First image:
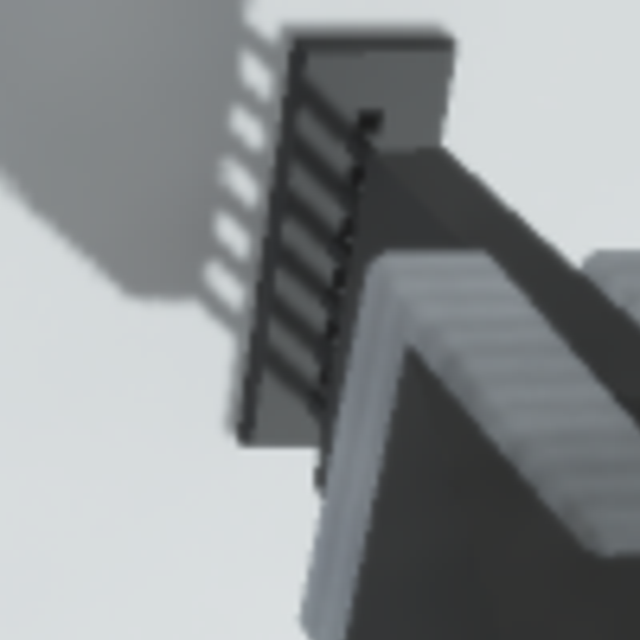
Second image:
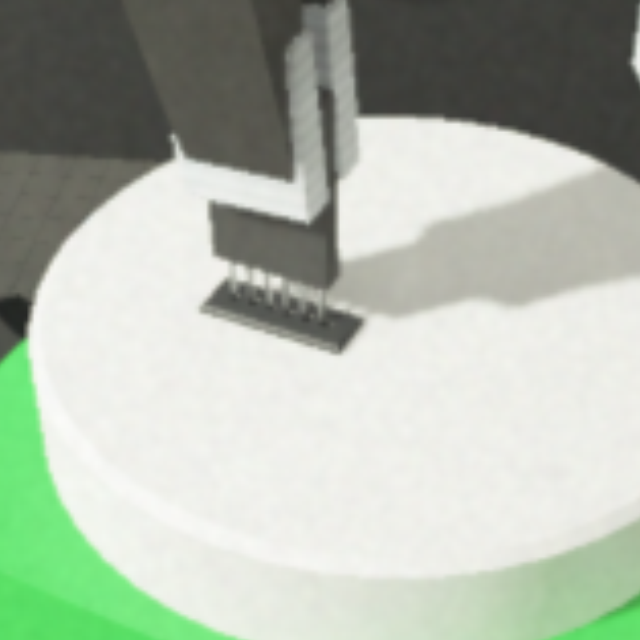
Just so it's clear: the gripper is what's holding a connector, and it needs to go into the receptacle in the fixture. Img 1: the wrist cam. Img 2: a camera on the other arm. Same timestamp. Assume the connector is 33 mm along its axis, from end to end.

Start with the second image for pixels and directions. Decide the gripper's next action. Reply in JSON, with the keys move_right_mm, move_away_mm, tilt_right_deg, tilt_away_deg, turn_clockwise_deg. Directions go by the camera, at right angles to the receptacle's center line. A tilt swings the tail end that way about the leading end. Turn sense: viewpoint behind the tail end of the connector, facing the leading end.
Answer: {"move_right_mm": 0.4, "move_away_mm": -1.0, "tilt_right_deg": 1, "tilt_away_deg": 2, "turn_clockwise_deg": -1}
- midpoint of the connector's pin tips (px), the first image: [332, 271]
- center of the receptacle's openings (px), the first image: [348, 253]
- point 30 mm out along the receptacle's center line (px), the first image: [575, 538]
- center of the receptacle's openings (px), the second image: [280, 310]
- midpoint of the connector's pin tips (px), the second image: [277, 304]
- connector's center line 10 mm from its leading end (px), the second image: [273, 242]
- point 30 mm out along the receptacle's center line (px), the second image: [274, 105]
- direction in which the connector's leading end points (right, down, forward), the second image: [0.03, 0.84, 0.54]
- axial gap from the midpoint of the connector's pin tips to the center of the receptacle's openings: 0 mm
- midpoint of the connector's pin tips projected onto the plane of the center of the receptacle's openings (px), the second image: [277, 305]
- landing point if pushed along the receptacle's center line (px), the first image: [330, 270]
